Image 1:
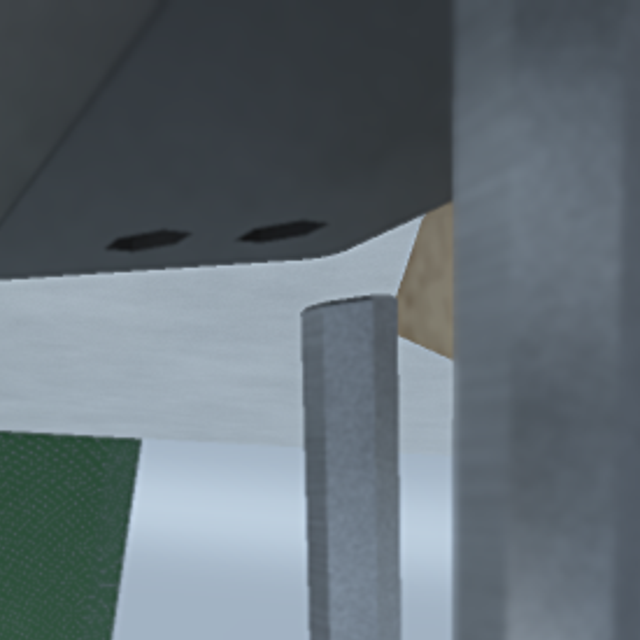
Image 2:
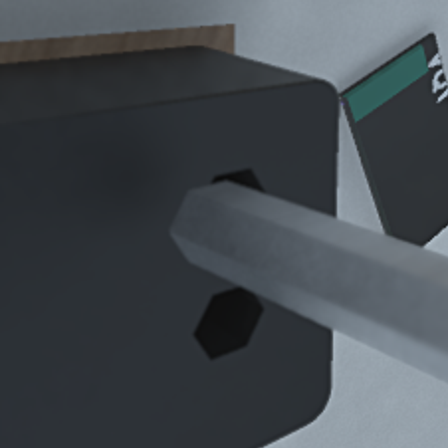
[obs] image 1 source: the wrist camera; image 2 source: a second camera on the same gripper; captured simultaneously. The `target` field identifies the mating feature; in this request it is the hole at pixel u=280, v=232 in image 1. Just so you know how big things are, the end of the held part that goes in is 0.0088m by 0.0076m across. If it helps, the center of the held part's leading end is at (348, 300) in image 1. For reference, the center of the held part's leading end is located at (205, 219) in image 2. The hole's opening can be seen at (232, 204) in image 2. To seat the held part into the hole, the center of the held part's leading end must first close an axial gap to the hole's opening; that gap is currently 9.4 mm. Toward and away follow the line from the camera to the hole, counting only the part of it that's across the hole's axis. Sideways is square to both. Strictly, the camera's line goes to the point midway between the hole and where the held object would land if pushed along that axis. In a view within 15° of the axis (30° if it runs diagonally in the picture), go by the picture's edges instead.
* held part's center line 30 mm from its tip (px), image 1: (353, 582)
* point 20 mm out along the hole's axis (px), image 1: (283, 412)
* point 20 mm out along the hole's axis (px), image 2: (325, 252)
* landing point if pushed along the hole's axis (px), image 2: (166, 197)
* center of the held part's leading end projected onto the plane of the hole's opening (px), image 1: (347, 208)
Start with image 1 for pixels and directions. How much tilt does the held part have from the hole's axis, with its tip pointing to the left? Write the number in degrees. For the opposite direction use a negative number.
1
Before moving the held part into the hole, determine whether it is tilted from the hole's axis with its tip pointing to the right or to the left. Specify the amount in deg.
left, 1°
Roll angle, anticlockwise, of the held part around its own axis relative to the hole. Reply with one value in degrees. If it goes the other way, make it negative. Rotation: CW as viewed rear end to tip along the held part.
0
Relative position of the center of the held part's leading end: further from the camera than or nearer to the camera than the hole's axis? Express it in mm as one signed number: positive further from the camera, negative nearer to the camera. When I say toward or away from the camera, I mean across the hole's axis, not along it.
-6.1
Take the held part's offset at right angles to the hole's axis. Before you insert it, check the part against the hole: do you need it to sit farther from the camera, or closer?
Farther
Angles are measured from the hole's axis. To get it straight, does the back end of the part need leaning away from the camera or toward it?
Toward the camera
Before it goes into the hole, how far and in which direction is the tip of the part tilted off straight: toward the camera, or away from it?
4° toward the camera
